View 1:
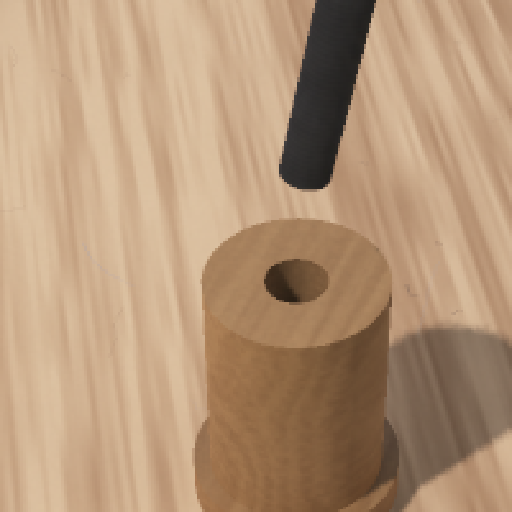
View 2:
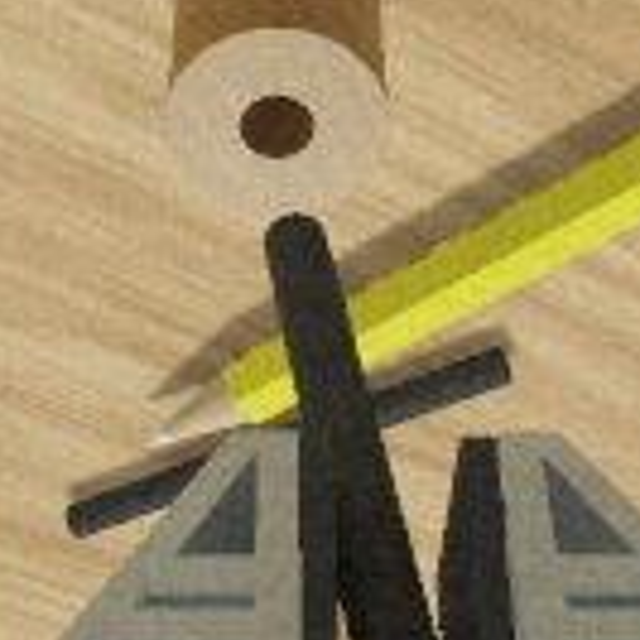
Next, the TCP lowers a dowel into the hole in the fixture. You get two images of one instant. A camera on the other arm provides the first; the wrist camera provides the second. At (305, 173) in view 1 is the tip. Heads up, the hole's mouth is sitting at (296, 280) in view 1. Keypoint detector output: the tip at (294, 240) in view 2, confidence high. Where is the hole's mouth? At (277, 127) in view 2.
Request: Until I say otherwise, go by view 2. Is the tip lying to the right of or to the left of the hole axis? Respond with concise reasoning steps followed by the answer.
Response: Tip at (294, 240), hole at (277, 127)
Gap along the axis ≈ 15.5 mm
Pushed straight in, it lands at (293, 129)
Its miss has a component of 16.7 px to the right
Scale that way ≈ 11.11 px/mm
Offset = 16.7 / 11.11 = 1.5 mm
Final answer: right

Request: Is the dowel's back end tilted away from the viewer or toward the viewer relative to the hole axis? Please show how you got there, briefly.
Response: If it were straight, the dowel would be seen about 40° from end-on
It's seen about 33° from end-on
Its back end leans 40 - 33 = 7° toward the viewer, so its tip points away from the viewer
Final answer: toward

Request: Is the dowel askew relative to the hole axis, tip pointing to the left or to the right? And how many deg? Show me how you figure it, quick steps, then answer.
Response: Tip at (294, 240)
30 mm back along its center line: (353, 477)
If it were straight, that would be at (297, 517)
The difference has a component of 54.9 px to the right
At about 14.48 px/mm, that's 54.9 / 14.48 = 3.8 mm
Its back end leans asin(3.8 / 30) = 7° that way, so its tip points to the left
Final answer: 7 deg left

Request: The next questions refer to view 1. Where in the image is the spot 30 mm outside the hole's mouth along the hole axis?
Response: (297, 42)

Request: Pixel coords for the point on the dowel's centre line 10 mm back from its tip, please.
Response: (324, 92)

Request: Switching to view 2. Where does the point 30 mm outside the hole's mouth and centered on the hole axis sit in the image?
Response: (276, 360)

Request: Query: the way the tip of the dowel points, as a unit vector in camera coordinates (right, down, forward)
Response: [-0.13, -0.66, 0.74]

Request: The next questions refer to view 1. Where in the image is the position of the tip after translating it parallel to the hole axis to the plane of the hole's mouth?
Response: (304, 289)

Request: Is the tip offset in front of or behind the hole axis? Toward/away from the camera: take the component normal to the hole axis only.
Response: in front

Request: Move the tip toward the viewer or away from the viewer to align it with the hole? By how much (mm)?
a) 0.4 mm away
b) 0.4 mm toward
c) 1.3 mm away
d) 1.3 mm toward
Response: c
